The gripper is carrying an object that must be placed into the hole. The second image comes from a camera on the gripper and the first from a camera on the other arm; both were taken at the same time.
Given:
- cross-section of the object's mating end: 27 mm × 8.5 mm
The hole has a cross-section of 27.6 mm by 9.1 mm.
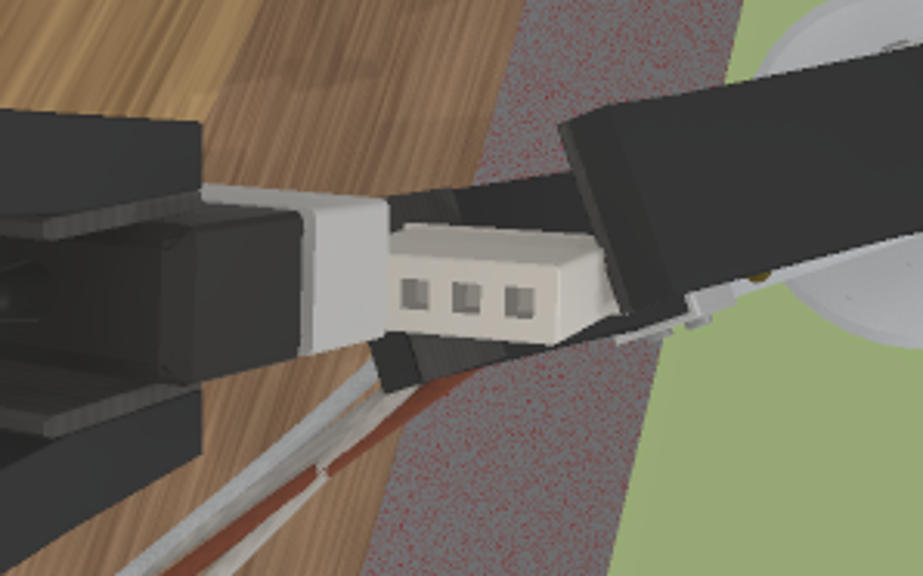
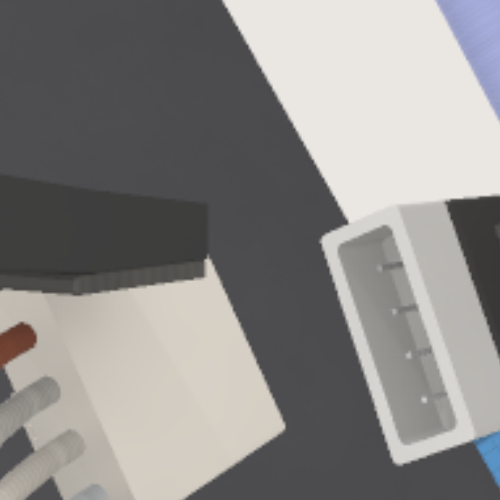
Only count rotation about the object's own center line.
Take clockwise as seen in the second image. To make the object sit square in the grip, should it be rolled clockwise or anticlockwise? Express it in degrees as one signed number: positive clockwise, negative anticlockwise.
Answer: +23

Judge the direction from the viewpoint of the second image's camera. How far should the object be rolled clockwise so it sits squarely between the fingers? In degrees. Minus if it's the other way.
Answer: +23

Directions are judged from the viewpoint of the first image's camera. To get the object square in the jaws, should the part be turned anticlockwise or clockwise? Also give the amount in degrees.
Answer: 23° anticlockwise

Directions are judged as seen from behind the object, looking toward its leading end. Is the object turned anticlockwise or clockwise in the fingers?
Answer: Anticlockwise
